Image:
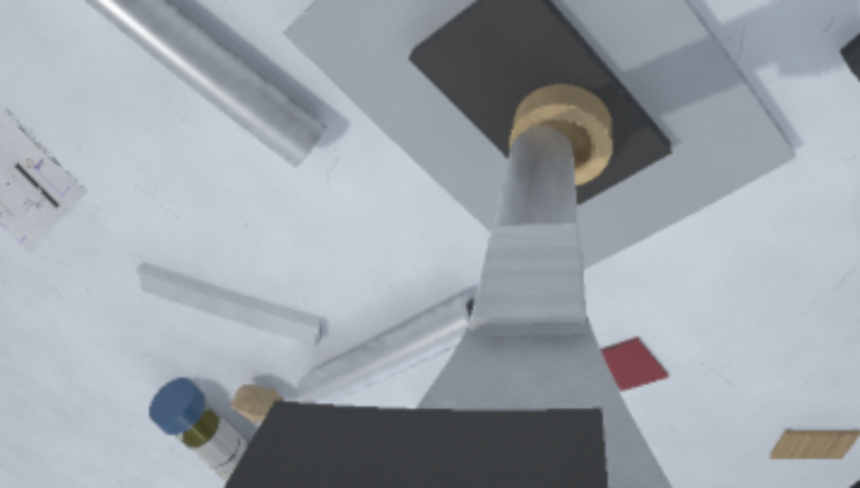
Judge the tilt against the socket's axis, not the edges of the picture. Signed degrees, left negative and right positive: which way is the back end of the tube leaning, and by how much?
+2°
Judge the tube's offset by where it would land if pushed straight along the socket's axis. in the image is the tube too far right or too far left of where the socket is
too far left
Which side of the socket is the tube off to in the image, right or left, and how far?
Left, 5.2 mm
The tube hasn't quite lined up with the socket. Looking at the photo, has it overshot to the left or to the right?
It has overshot to the left.
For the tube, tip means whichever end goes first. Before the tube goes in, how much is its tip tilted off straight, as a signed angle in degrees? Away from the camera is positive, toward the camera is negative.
+21°
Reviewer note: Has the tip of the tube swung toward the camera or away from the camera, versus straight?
The tip has swung 21° away from the camera.
